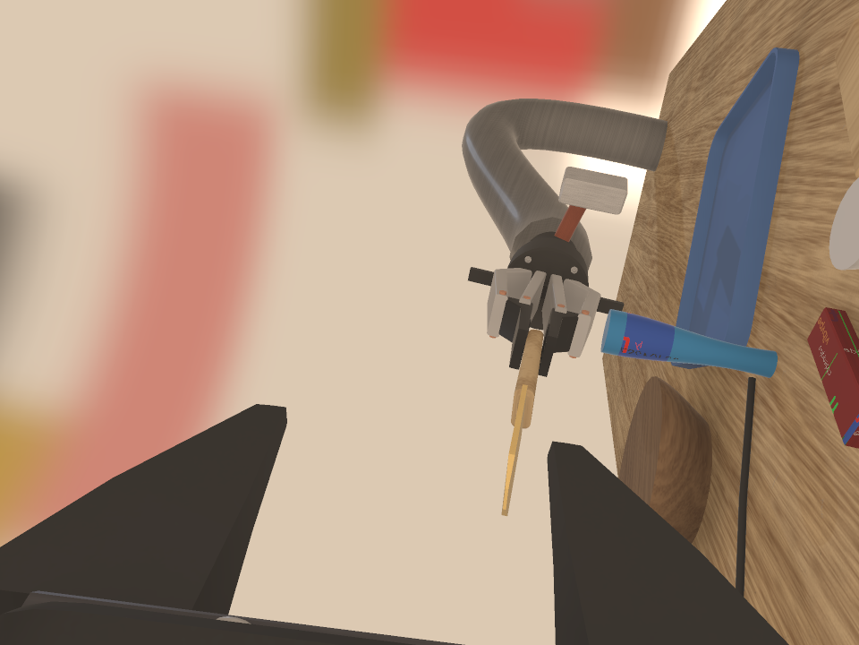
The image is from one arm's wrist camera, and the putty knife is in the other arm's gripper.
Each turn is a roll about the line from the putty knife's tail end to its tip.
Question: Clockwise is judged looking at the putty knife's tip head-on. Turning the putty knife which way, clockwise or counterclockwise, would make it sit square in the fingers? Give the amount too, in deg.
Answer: 7° clockwise

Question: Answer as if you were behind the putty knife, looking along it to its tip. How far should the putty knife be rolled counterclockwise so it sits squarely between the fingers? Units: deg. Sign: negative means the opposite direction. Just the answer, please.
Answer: 7

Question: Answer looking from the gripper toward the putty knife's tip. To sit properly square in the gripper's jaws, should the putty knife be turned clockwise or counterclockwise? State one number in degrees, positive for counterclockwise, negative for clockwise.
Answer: 7
